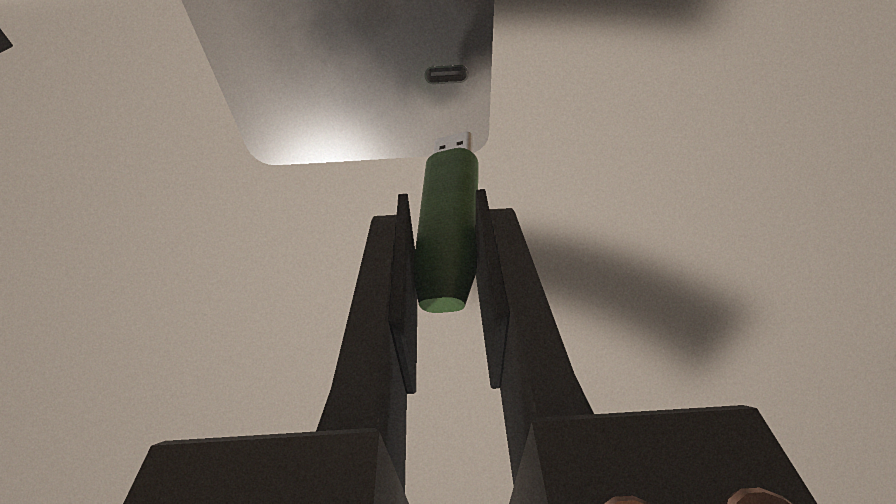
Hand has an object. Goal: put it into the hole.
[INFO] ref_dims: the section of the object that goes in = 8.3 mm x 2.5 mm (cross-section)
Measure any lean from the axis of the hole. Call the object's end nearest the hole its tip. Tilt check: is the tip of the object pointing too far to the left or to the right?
right
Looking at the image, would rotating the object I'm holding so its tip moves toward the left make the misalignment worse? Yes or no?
No
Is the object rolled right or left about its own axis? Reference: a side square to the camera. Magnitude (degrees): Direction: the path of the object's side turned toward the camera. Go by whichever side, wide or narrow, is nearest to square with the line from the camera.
22° left
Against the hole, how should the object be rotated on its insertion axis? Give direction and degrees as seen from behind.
Clockwise 17°
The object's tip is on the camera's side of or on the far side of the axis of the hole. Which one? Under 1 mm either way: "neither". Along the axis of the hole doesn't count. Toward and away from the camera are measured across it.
Far side
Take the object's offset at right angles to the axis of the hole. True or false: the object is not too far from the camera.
False
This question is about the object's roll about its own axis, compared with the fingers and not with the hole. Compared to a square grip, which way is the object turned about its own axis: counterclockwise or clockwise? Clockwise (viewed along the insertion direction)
Counterclockwise
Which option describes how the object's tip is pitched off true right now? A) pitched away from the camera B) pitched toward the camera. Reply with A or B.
B
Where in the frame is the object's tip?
[453, 138]
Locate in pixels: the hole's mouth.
[446, 74]
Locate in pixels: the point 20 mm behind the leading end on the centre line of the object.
[448, 214]
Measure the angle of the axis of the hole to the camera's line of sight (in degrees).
19
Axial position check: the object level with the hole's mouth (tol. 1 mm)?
No
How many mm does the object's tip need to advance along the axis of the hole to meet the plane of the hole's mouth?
12 mm
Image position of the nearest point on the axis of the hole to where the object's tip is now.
[449, 97]
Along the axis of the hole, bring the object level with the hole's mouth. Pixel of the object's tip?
[450, 113]
